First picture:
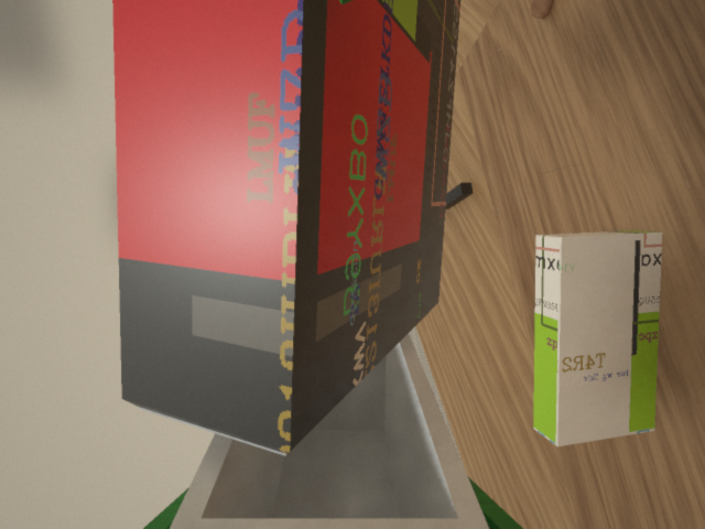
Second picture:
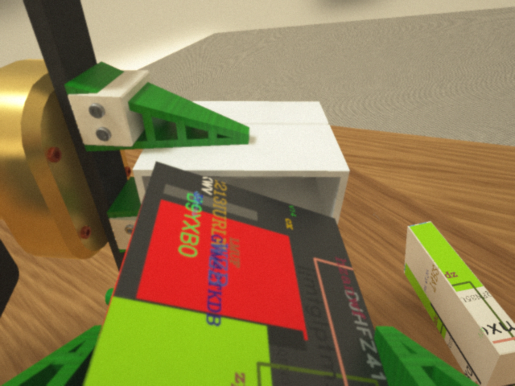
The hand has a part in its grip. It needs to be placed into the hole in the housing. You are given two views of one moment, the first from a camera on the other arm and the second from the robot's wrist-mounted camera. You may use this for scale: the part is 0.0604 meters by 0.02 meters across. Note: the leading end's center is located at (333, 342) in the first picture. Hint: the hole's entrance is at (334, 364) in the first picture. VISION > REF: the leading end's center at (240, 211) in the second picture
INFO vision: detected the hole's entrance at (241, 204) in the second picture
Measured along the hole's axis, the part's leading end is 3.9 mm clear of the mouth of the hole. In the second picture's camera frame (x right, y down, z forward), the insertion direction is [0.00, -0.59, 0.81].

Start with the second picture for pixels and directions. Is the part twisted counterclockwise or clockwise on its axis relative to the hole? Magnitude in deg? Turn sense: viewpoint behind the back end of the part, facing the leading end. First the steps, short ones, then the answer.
Across its leading end, its midline runs from (149, 184) to (317, 234)
Matched to the hole, that would run from (148, 213) to (329, 208)
So it's rolled about 24° clockwise
=> Clockwise, 24°
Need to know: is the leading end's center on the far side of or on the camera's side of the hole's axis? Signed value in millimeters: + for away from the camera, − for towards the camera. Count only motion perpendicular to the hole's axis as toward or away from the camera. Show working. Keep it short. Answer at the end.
The second picture: leading end at (240, 211), hole at (241, 204)
The first picture: leading end at (333, 342), hole at (334, 364)
Let g be the gap along the axis, d the offset away from the second picture's camera, and s the offset to the right in the second picture
s ≈ -0.4 mm
In the second picture it looks 2.4 mm out along the axis: 0.64 g + 0.77 d = 2.4
In the first picture it looks 3.4 mm out along the axis: 0.91 g - 0.02 d + 0.42 s = 3.4
Solving: g = 3.9 mm, d = -0.1 mm
=> -0.1
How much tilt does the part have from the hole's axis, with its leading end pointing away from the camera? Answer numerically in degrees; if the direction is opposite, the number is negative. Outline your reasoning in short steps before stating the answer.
If it were straight, the part would be seen about 41° from end-on
It's seen about 43° from end-on
Its back end leans 43 - 41 = 2° away from the camera, so its leading end points towards the camera
=> -2
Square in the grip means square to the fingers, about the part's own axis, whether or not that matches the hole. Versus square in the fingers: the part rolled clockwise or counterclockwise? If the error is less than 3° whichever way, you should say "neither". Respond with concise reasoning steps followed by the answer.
Across its leading end, its midline runs from (149, 184) to (317, 234)
Square in the fingers, that would run from (148, 213) to (329, 208)
So it's rolled about 24° clockwise
=> Clockwise
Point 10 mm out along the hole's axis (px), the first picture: (334, 303)
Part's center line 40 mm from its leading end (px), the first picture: (344, 74)
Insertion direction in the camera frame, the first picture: [0.00, 0.98, 0.18]
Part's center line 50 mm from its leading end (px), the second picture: (245, 377)
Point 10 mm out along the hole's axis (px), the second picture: (240, 224)
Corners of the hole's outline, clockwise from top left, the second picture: (141, 175), (340, 176), (330, 229), (153, 228)
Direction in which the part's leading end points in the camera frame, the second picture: [-0.04, -0.62, 0.78]
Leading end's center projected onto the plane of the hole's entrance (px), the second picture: (240, 203)
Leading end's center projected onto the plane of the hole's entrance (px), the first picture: (333, 365)
